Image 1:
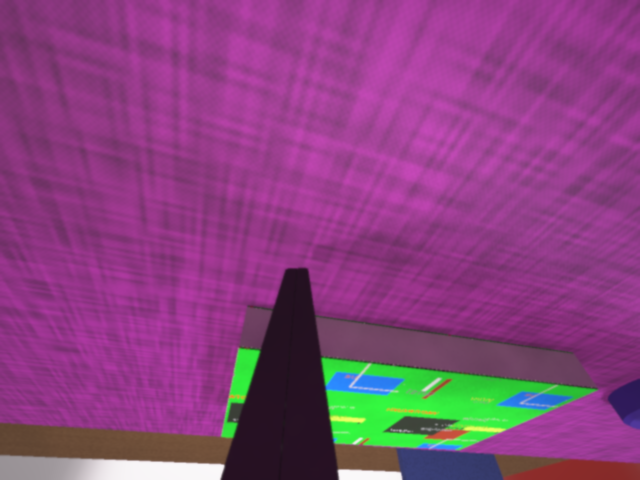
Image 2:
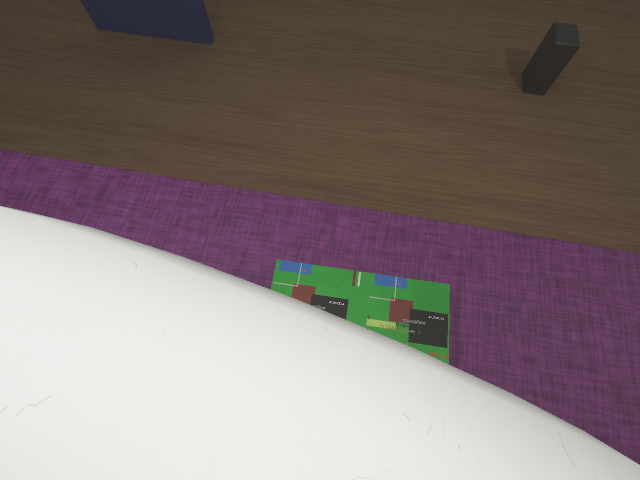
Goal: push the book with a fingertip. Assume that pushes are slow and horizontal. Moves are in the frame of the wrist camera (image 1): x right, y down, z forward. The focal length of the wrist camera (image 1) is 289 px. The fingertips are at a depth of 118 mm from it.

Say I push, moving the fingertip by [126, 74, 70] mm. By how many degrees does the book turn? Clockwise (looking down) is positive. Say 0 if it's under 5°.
12

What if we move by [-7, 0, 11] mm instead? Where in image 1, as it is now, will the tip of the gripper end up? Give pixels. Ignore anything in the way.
[284, 269]

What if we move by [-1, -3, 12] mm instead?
[296, 263]
